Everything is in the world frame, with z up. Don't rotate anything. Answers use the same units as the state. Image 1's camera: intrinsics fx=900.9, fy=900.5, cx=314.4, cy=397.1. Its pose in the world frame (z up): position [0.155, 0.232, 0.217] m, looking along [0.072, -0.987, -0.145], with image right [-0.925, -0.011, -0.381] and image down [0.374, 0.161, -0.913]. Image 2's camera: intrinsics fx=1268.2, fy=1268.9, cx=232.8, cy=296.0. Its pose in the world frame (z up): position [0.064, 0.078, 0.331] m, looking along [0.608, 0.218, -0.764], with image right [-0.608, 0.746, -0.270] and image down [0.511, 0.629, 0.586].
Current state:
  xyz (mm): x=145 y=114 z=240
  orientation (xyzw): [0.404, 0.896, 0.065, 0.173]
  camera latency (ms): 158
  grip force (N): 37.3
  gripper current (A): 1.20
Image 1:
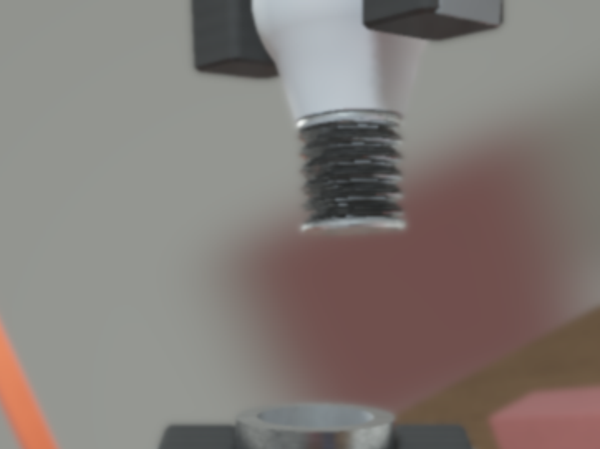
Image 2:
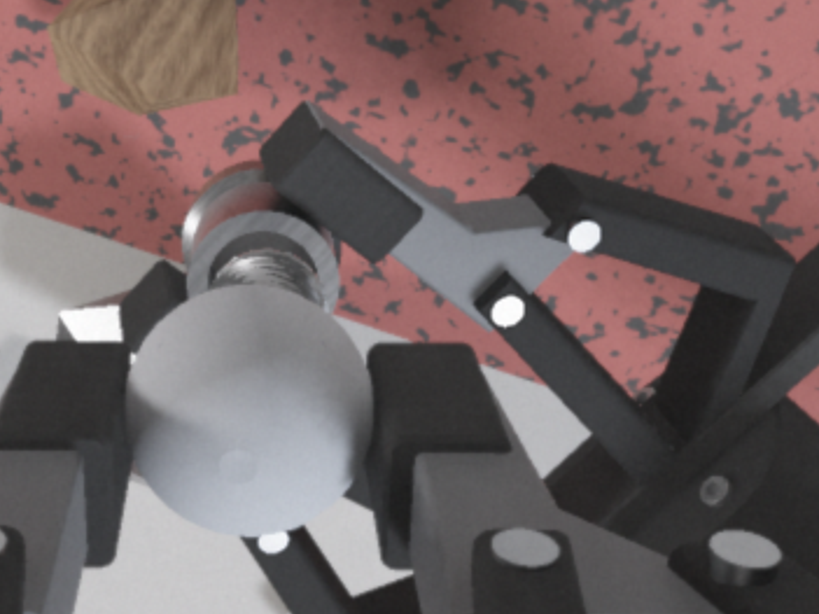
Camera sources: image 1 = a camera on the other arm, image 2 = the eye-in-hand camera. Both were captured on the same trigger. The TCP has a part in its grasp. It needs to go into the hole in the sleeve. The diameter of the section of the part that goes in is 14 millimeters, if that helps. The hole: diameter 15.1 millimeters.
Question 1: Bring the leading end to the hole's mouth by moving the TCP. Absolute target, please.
x=159 y=118 z=220

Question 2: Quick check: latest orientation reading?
[0.404, 0.896, 0.065, 0.173]
